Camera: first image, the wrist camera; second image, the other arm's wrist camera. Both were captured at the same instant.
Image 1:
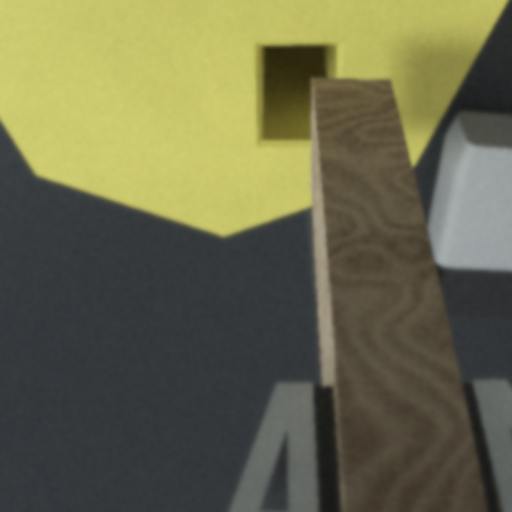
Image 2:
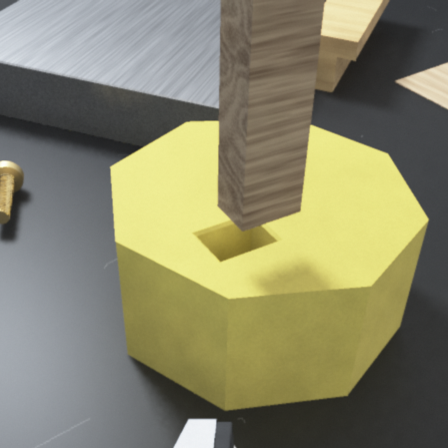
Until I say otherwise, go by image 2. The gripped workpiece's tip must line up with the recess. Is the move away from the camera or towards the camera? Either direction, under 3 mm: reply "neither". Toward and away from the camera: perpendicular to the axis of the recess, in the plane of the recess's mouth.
away
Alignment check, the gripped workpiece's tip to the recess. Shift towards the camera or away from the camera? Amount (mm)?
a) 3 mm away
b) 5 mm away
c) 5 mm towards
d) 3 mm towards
b
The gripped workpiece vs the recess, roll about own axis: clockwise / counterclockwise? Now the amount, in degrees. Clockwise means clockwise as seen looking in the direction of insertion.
0.4° clockwise
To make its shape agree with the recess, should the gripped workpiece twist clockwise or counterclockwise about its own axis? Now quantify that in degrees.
0.4° counterclockwise
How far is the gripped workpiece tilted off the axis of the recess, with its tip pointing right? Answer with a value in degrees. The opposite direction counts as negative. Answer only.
0.0
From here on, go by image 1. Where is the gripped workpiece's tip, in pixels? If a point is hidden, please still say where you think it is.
(349, 126)
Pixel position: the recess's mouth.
(298, 96)
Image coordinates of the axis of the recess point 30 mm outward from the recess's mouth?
(304, 200)
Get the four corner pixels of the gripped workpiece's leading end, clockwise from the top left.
(316, 80), (385, 80), (379, 170), (314, 169)
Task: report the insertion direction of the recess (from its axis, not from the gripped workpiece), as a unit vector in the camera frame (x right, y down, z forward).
[0.00, -0.59, 0.81]
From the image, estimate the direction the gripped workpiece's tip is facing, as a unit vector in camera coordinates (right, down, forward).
[0.00, -0.59, 0.81]
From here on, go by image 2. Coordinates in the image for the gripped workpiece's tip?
(258, 211)
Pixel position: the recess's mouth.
(237, 236)
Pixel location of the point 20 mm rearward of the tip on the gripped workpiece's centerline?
(263, 137)
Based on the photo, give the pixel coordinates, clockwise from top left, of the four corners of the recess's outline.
(196, 233), (252, 214), (278, 238), (220, 259)
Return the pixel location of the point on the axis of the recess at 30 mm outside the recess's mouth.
(241, 132)
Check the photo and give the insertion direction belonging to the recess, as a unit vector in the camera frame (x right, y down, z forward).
[-0.08, 0.74, 0.67]
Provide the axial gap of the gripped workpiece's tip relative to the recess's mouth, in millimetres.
12
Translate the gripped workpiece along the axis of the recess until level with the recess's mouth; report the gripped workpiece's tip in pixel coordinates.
(256, 250)
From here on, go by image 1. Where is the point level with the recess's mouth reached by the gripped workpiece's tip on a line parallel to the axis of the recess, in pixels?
(343, 89)
